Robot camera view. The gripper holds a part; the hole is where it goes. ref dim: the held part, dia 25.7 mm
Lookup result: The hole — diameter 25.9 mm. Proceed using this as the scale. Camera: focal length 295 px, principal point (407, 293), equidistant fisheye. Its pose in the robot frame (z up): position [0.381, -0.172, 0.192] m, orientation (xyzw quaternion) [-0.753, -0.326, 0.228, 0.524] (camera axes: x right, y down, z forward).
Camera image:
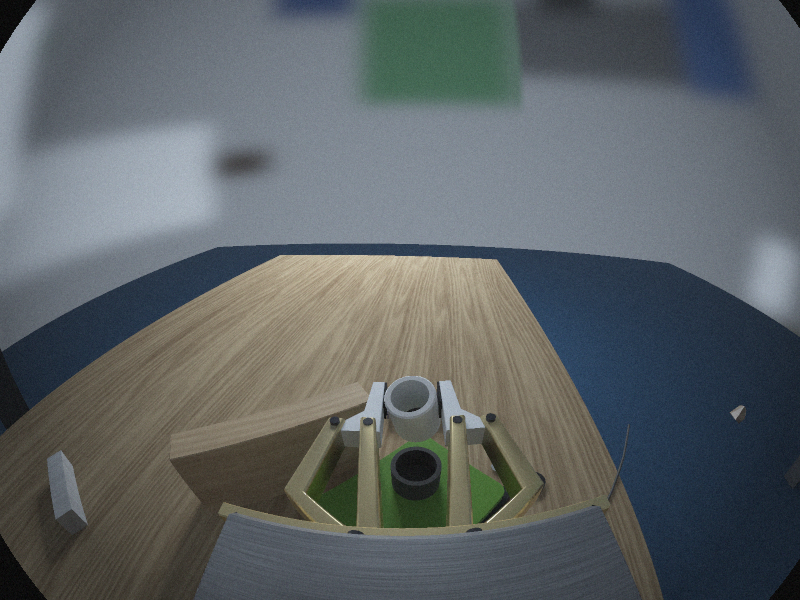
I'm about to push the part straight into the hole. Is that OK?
No. Swing the part's upper end 8 deg right and 16 deg away from the camera, pivoting on its leading end. Move the part 3 mm toward the camera. Then guide it straight in.

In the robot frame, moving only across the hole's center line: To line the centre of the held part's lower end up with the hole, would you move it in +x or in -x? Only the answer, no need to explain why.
+x

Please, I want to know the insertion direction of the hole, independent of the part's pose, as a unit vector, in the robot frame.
[0.00, 0.00, -1.00]

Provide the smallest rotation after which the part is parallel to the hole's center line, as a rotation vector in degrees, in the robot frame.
[-17, -5, 0]

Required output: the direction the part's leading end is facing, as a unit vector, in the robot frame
[-0.09, 0.30, -0.95]
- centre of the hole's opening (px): (416, 465)
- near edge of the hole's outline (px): (415, 481)
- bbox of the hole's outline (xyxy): [395, 450, 436, 481]
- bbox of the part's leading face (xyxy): [394, 402, 440, 442]
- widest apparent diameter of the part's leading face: 46 px
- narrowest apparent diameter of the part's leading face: 39 px
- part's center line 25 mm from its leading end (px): (410, 397)
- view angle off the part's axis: 30 deg
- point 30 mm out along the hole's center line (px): (417, 434)
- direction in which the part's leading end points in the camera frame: [0.16, 0.80, 0.58]
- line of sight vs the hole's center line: 36 deg
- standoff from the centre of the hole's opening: 38 mm
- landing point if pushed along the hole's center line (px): (416, 461)
